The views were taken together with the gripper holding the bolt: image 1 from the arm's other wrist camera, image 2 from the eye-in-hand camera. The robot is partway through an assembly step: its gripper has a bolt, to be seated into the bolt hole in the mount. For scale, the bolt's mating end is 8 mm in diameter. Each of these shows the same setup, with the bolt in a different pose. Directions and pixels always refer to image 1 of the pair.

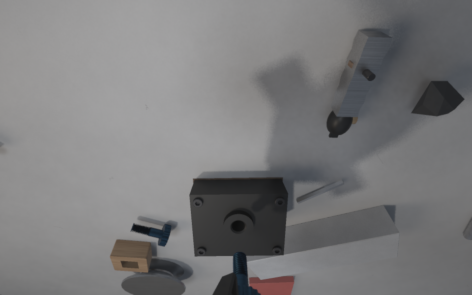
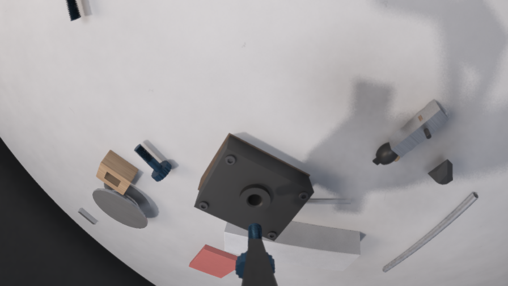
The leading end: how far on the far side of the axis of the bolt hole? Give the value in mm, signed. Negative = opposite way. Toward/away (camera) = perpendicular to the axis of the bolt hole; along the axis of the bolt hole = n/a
0.0

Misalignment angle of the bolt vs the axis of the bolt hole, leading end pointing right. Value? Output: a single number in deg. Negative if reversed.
0
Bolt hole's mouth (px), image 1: (238, 227)
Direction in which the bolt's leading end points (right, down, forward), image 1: [0.00, -0.33, 0.94]

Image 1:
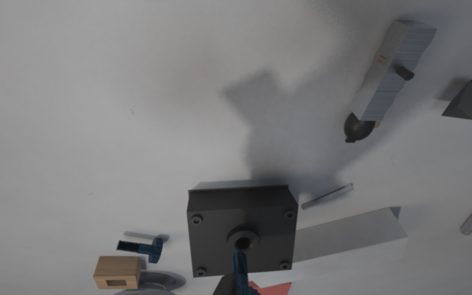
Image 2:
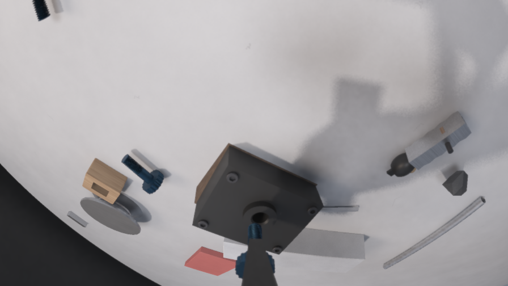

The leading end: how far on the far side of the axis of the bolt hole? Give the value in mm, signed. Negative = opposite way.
0.8

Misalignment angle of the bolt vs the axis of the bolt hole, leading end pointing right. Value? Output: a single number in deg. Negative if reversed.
4
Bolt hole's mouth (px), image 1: (243, 244)
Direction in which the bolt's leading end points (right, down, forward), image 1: [0.00, -0.33, 0.94]

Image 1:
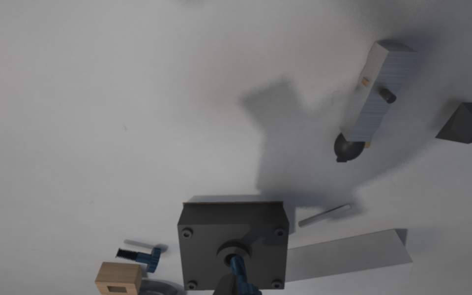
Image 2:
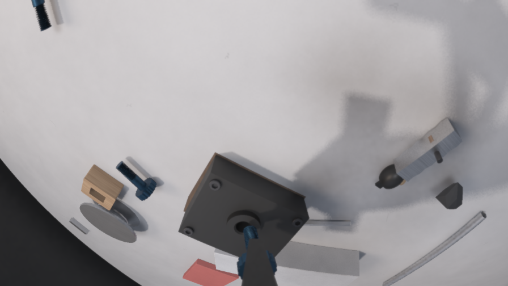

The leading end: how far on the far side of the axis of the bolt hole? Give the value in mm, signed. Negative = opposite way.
-4.1

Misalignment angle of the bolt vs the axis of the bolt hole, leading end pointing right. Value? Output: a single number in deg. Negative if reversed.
-4
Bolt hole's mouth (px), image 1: (233, 260)
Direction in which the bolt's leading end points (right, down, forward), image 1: [-0.07, -0.21, 0.97]

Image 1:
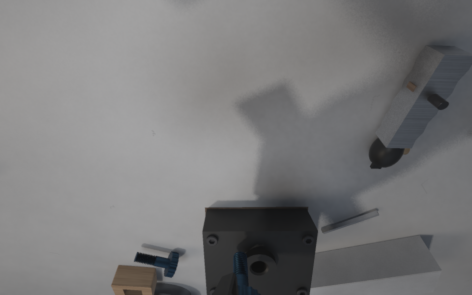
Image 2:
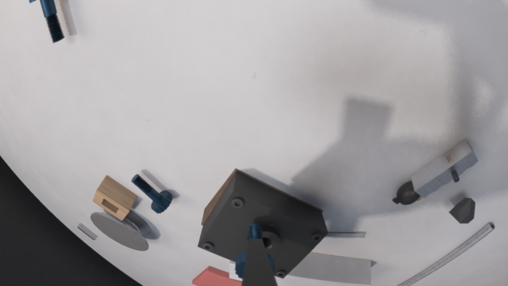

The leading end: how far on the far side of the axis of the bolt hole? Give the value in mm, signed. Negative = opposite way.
-9.7

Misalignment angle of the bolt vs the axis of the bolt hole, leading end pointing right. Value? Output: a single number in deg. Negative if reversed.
0
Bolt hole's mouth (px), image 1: (259, 268)
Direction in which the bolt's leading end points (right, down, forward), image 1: [0.01, -0.33, 0.94]

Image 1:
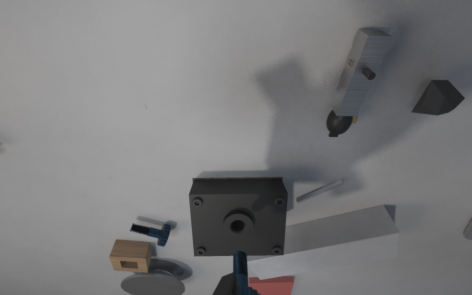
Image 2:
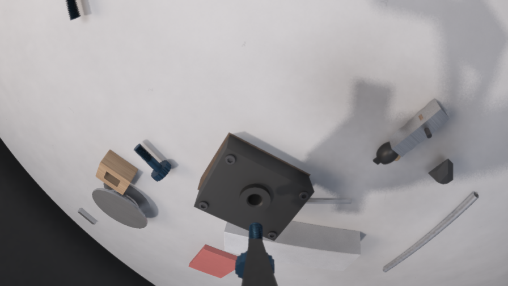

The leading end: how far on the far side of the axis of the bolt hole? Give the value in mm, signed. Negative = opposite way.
-0.3

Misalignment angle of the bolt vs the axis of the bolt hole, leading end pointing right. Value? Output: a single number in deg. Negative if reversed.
1
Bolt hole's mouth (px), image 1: (238, 226)
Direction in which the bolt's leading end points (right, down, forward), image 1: [0.01, -0.35, 0.93]

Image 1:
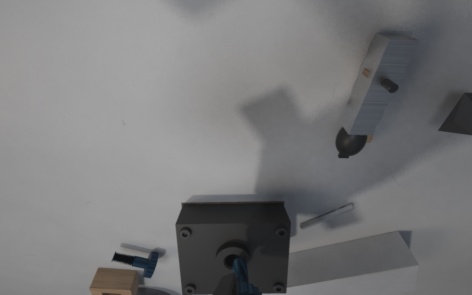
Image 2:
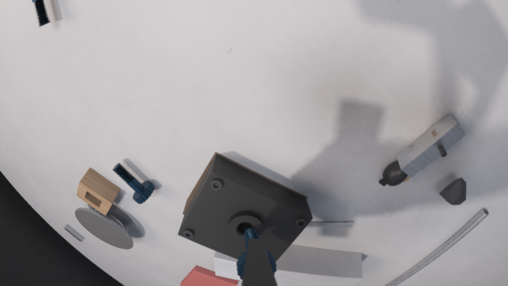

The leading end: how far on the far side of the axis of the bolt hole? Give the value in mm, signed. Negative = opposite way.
0.5

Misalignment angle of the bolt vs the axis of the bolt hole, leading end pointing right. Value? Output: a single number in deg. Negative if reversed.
-1
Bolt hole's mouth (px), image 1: (233, 262)
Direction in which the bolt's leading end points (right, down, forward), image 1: [-0.01, -0.17, 0.99]
